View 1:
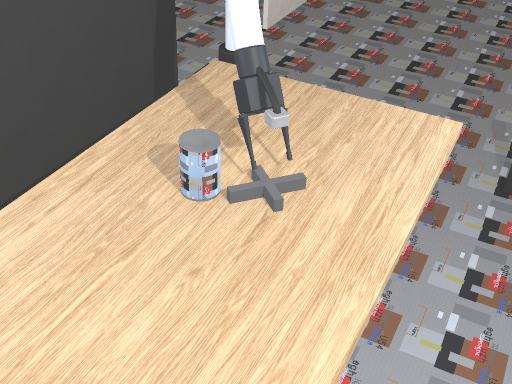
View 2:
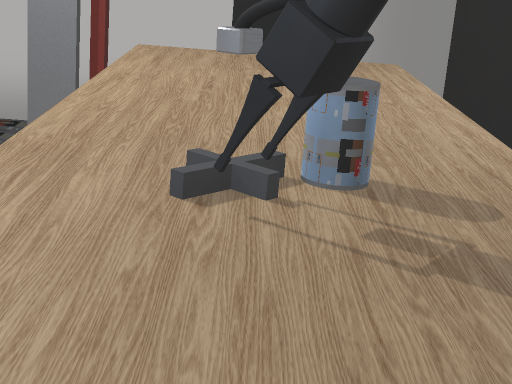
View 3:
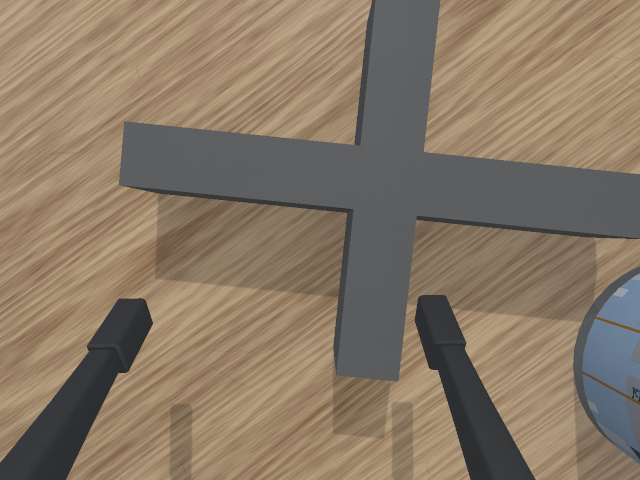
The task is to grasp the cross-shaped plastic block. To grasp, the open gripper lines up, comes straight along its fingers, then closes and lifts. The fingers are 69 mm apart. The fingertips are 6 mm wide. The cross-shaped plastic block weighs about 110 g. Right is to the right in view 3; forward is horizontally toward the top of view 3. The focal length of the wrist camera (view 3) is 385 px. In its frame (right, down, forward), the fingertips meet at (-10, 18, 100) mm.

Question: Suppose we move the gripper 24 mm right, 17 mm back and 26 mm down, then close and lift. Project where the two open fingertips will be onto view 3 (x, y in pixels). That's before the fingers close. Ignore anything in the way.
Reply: (258, 345) and (468, 343)

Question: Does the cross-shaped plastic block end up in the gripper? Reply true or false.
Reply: true

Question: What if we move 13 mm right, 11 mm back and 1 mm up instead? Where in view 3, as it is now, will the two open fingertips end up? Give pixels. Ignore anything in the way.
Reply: (200, 352) and (468, 349)

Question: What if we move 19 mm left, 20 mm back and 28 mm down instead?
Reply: (131, 351) and (337, 349)

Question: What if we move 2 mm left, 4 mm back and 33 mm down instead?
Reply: (187, 301) and (386, 299)

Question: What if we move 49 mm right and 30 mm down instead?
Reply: (333, 292) and (539, 290)

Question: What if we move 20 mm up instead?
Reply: (108, 331) and (439, 327)

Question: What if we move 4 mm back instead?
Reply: (150, 324) and (415, 321)
